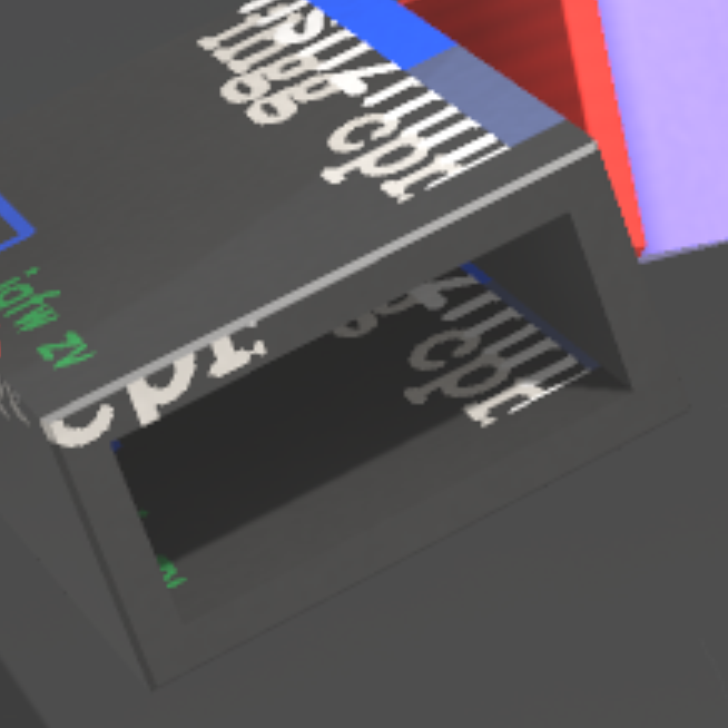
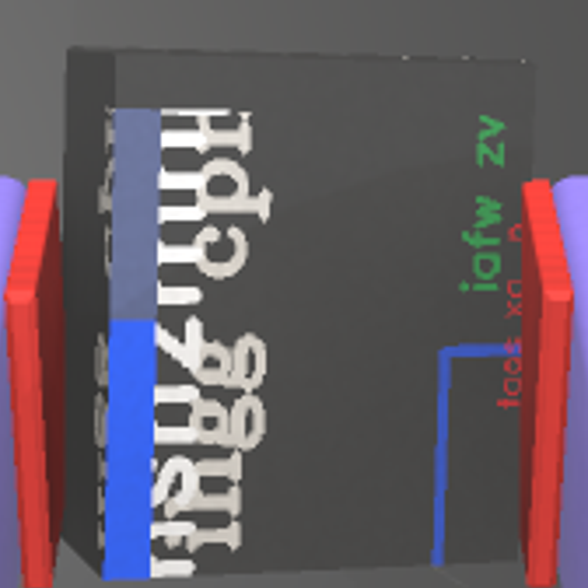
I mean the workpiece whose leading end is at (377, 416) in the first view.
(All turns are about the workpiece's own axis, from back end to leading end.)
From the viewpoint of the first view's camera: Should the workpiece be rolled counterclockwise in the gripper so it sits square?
no
